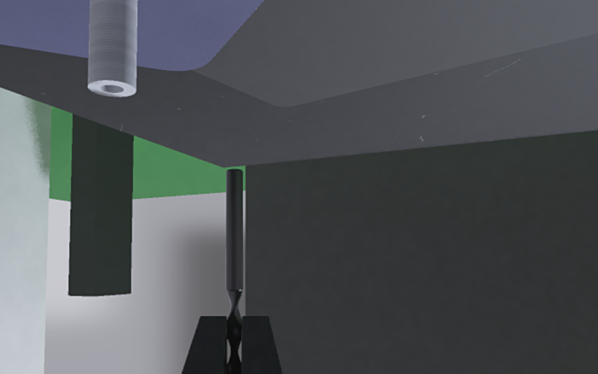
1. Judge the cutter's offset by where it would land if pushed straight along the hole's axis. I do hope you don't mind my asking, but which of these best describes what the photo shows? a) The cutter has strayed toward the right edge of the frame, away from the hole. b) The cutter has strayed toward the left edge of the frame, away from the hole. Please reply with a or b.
a
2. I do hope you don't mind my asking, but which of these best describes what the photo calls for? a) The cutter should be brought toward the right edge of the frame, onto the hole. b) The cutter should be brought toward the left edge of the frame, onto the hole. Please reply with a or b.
b
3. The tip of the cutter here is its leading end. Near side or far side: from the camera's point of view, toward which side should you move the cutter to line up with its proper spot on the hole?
Near side
